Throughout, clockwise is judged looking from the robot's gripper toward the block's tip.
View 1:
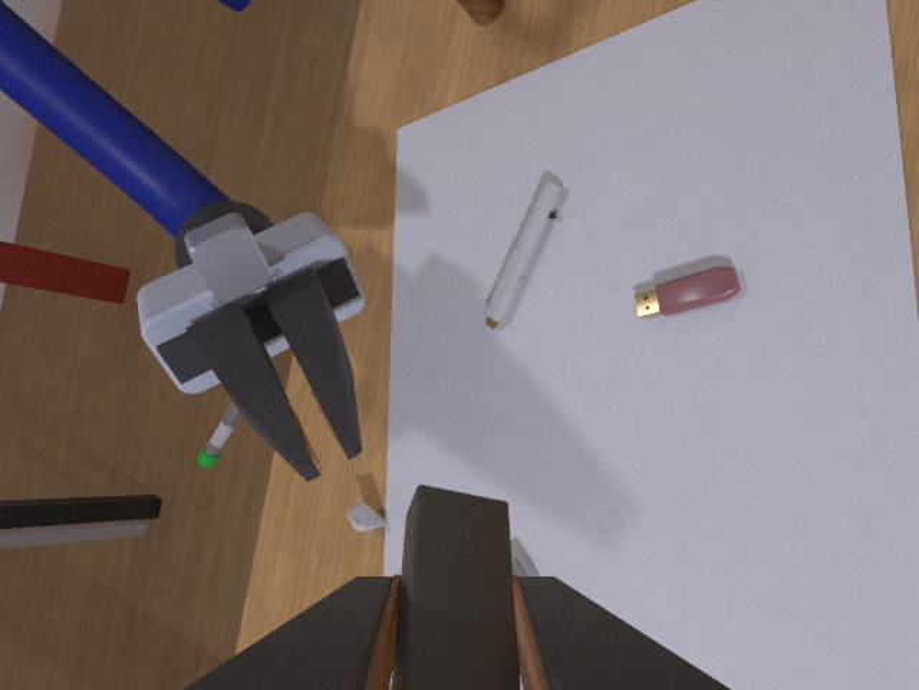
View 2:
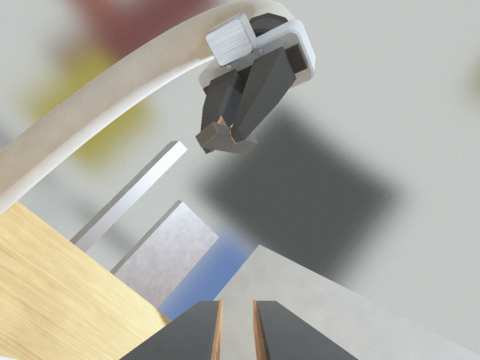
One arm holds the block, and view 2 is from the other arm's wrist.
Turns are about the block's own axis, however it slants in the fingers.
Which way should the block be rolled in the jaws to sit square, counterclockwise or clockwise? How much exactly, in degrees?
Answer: 16° counterclockwise

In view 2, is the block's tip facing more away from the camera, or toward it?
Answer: Toward

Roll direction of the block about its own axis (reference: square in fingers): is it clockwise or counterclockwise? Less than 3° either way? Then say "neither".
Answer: Clockwise
